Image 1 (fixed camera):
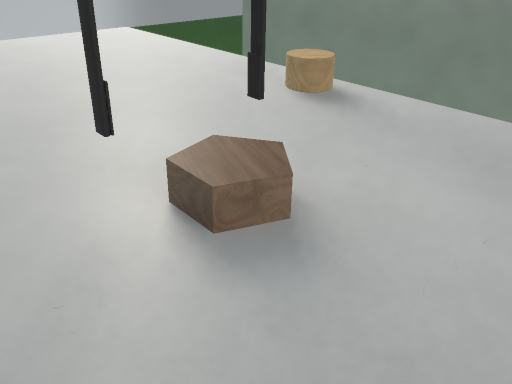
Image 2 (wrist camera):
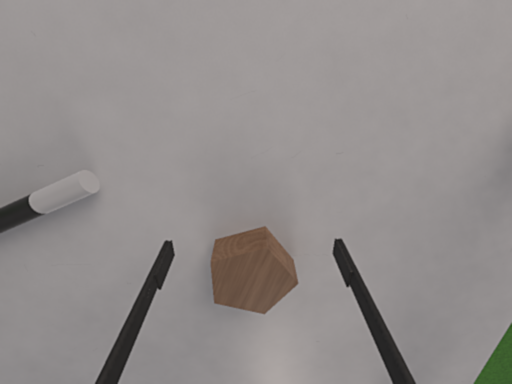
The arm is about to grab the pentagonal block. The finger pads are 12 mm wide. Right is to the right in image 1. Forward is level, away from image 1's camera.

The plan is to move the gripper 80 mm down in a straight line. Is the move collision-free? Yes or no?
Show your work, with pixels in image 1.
Path of the gripper's tip: [188, 113] to [194, 231]
Height above the table: 38 mm to -43 mm
After 39 mm, a finger hits the table at [248, 150].
Answer: No
